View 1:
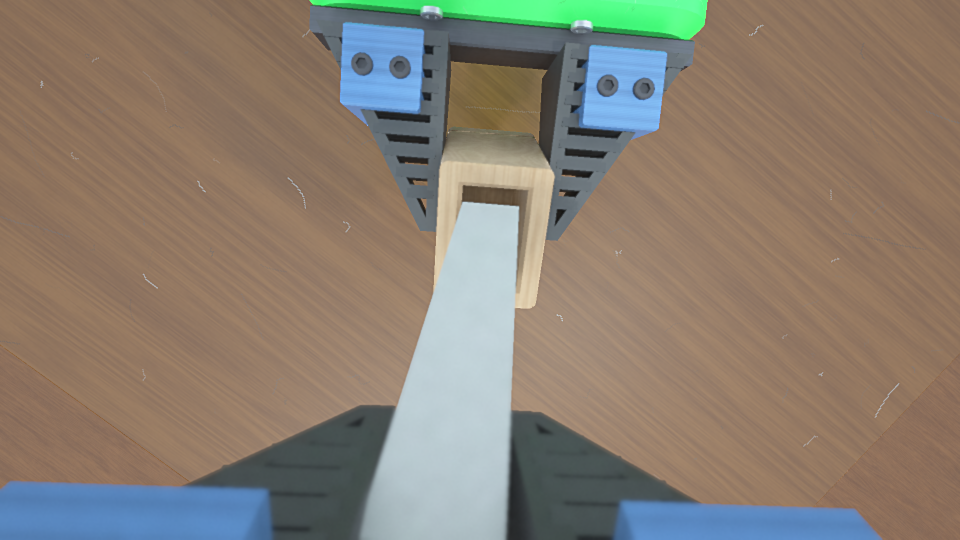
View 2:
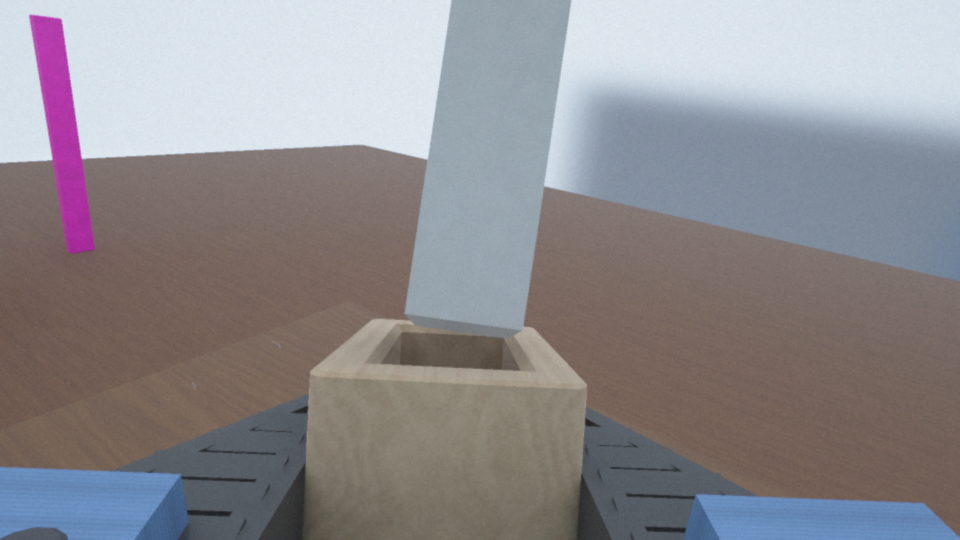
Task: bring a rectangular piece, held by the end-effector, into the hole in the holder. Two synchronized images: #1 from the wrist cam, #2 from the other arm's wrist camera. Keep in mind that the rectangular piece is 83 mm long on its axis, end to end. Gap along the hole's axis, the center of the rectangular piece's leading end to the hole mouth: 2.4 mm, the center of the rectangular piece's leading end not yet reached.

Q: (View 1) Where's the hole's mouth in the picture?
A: (490, 240)
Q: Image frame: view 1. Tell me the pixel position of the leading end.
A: (487, 248)
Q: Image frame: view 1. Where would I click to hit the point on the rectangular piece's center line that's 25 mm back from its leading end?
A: (478, 304)
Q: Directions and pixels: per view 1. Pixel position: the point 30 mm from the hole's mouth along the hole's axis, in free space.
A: (495, 303)
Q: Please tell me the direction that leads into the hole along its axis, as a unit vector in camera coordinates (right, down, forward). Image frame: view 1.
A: [-0.01, -0.43, 0.90]
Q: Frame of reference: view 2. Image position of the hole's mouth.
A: (452, 342)
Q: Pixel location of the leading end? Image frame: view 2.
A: (459, 322)
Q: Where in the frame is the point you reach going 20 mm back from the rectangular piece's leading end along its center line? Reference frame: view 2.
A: (482, 162)
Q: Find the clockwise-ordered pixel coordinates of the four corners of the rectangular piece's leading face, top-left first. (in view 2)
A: (422, 310), (491, 319), (508, 338), (415, 325)
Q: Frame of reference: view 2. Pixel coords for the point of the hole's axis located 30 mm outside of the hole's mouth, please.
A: (466, 93)
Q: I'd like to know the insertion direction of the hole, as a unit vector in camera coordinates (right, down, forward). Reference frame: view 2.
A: [-0.06, 1.00, 0.04]
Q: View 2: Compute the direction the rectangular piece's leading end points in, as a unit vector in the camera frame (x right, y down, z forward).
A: [-0.15, 0.99, 0.00]
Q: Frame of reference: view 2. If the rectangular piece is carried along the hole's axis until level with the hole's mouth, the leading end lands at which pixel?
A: (457, 341)
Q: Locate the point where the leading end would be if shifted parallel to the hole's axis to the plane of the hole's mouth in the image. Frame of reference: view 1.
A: (487, 244)
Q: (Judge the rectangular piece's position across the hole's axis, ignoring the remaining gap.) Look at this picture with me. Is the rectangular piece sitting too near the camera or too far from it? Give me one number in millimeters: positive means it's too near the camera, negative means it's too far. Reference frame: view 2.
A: -1 mm
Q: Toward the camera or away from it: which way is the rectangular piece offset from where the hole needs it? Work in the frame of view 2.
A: Away
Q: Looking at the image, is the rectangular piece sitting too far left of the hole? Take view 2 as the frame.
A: No
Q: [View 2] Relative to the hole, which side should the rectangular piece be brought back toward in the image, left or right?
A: Left
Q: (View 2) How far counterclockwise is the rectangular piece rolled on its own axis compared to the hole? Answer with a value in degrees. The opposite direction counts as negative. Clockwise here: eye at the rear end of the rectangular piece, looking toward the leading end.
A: 1
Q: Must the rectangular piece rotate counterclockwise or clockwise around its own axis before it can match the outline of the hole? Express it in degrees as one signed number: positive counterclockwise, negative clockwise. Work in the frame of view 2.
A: -1
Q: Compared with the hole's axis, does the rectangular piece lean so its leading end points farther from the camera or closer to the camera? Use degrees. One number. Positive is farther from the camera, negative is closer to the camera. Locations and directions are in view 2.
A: -2
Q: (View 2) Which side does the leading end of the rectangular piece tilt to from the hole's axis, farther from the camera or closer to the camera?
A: Closer
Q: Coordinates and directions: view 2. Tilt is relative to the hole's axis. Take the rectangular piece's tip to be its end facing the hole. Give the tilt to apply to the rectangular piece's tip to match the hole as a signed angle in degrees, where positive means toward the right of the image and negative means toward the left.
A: +5°
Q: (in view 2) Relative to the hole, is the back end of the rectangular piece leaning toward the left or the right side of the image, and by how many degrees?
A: Toward the right side, 5 degrees
